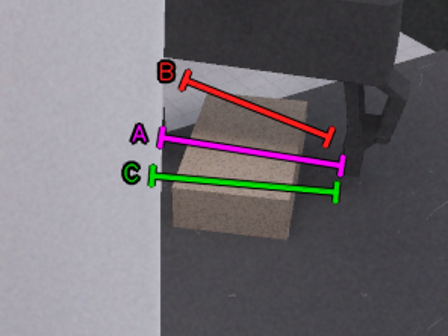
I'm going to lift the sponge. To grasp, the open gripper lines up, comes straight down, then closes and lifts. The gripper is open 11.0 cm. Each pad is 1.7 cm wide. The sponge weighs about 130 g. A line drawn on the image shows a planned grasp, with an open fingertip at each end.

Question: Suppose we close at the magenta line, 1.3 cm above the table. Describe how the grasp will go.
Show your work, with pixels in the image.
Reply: Open fingertips: (161, 137) and (341, 165)
Way in: clear.
The fingers overlap it by 1.4 cm from their tips.
Width at the pads: 6.3 cm
Once gripped, the pads press on it about 5° from head-on.
Weight: about 130 g
Center of mass: (244, 160), 1.0 cm horizontally from the middle of where it's gripped
The pads can hold that.
Answer: It's held firmly, and lifts cleanly.
